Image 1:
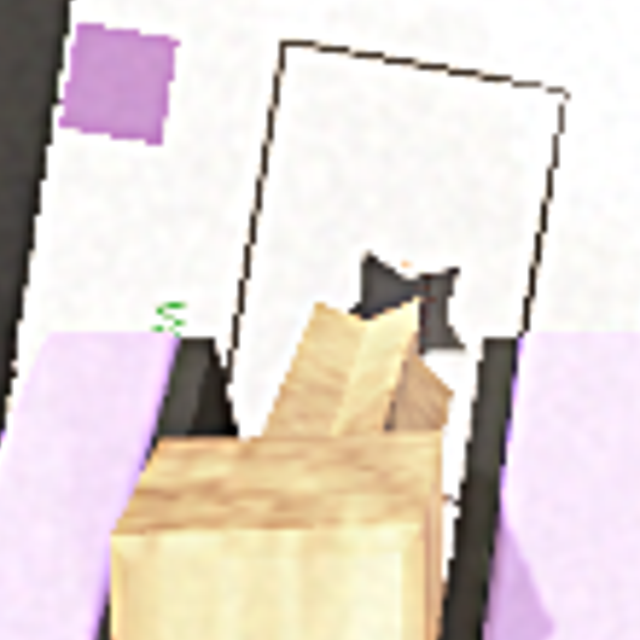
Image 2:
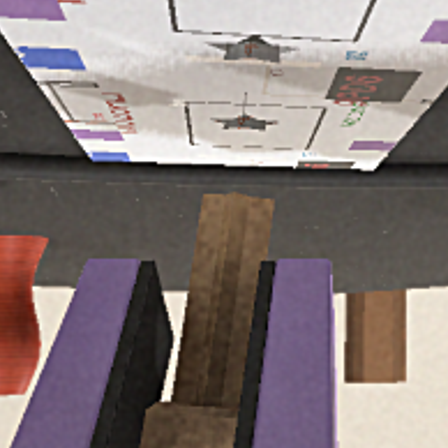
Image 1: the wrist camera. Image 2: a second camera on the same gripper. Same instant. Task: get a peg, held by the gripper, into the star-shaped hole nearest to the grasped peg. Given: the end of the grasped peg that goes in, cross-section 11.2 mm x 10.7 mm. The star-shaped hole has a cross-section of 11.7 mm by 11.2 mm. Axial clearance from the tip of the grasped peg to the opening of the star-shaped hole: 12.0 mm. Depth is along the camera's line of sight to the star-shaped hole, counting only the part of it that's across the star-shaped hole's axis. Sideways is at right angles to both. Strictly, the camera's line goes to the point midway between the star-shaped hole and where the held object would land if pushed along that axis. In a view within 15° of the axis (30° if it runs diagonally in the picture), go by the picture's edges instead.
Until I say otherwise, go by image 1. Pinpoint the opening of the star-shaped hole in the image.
[400, 322]

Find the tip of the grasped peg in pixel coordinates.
[369, 368]

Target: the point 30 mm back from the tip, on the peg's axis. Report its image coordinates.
[307, 560]

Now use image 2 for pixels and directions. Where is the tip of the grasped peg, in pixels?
[240, 198]

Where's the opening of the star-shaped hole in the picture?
[245, 123]

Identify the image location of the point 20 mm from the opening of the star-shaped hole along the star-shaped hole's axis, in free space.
[237, 249]

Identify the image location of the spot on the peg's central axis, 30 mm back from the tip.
[211, 402]

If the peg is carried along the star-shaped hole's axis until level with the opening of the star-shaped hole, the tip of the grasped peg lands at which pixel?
[244, 124]

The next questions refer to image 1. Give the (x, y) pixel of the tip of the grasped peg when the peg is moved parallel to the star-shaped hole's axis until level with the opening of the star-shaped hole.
[402, 313]

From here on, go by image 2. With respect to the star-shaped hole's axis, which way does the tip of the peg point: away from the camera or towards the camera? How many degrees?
0°

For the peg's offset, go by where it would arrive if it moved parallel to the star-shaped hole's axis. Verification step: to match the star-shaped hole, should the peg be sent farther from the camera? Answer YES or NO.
NO

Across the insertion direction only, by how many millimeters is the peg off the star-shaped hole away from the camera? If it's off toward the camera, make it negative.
+0.7 mm

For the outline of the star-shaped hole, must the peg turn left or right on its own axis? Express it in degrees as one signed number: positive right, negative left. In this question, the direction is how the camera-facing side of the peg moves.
10
